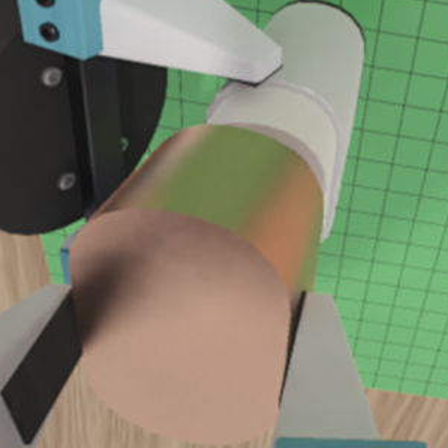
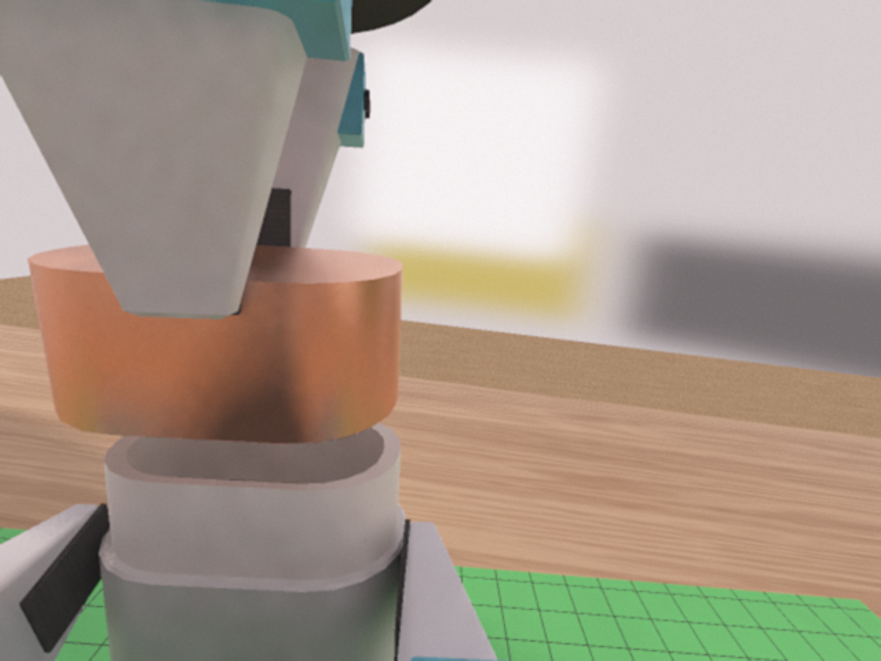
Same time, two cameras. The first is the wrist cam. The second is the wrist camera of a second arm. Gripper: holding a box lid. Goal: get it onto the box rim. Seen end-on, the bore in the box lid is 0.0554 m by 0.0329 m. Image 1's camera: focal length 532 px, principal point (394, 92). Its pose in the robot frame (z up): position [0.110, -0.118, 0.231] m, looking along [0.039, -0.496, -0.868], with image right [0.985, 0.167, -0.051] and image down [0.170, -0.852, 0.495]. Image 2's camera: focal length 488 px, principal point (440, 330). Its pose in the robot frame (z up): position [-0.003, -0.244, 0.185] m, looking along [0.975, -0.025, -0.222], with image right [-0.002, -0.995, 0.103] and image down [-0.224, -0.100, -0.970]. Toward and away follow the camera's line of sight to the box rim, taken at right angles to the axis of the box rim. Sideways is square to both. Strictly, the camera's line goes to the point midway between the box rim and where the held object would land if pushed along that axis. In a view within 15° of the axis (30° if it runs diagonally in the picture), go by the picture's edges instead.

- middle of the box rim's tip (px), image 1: (253, 220)
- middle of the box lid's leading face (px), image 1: (234, 241)
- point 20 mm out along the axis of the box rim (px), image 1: (226, 285)
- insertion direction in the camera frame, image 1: [0.04, -0.46, 0.89]
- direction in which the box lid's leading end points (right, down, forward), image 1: [0.10, -0.45, 0.89]
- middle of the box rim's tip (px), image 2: (262, 443)
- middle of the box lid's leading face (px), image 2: (241, 391)
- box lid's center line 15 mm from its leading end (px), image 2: (236, 316)
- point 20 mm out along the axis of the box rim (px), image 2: (260, 346)
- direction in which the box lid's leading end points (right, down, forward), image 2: [-0.06, 0.96, 0.28]
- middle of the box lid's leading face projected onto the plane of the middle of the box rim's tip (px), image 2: (243, 445)
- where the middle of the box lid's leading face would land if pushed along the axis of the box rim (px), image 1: (248, 208)
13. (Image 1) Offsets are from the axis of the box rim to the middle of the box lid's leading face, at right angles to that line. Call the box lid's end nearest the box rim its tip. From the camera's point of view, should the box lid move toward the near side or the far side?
Toward the far side.
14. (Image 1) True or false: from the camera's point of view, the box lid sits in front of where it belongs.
True
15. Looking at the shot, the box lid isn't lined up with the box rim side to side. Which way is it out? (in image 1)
Left
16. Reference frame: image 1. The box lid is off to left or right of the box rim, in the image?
Left
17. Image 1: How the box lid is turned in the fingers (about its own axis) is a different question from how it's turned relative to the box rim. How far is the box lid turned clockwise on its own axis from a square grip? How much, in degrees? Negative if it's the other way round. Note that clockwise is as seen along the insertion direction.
7.0
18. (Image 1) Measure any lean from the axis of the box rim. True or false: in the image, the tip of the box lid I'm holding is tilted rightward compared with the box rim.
True
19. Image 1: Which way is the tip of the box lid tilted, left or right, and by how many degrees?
Right, 3.8 degrees
